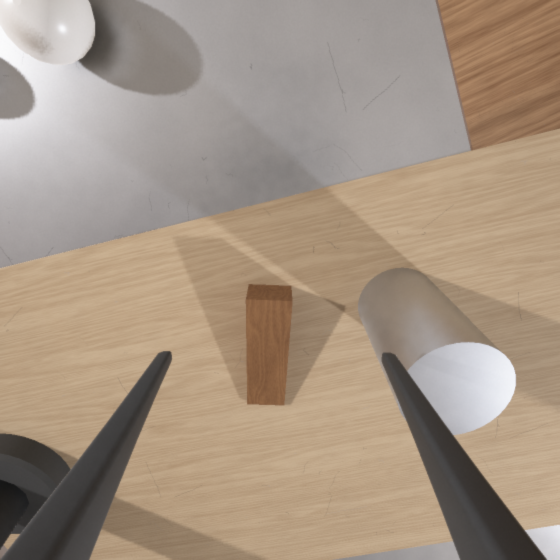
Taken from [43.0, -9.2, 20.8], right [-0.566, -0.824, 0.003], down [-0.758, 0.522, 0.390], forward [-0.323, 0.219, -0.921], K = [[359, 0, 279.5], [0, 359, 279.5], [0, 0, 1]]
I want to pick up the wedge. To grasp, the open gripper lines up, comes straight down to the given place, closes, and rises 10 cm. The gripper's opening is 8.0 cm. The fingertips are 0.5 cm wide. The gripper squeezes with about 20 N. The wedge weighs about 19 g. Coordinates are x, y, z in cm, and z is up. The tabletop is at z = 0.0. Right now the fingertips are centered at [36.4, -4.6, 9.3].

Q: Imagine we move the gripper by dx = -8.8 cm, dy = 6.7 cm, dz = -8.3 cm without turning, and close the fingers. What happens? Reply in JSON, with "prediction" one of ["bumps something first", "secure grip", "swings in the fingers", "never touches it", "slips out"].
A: {"prediction": "never touches it"}

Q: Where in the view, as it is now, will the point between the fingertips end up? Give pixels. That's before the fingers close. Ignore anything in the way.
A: [269, 417]

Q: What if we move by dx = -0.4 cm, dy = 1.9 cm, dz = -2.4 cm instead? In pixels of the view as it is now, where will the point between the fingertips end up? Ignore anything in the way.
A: [247, 351]

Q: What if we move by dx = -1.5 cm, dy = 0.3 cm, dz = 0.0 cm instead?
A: [292, 387]

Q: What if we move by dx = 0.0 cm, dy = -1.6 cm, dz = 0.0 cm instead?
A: [312, 336]

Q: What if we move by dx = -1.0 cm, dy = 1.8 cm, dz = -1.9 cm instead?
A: [257, 364]

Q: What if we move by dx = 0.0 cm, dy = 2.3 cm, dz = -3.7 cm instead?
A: [238, 334]

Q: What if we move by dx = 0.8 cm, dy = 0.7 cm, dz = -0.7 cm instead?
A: [251, 340]

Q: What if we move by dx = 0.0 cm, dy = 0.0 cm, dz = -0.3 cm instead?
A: [277, 352]
